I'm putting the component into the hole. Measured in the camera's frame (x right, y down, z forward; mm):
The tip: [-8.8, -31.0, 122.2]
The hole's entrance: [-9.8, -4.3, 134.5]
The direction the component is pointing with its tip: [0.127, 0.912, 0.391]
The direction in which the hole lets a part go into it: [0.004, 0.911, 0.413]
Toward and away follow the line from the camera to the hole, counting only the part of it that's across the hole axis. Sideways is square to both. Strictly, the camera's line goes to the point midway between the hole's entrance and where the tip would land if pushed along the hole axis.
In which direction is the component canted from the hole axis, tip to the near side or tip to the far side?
Near side

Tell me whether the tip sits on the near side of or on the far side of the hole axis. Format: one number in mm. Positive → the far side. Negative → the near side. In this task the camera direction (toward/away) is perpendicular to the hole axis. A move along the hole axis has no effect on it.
-0.4

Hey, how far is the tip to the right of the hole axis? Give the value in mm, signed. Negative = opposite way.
1.1

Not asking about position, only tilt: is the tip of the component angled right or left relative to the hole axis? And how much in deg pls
Right, 7°
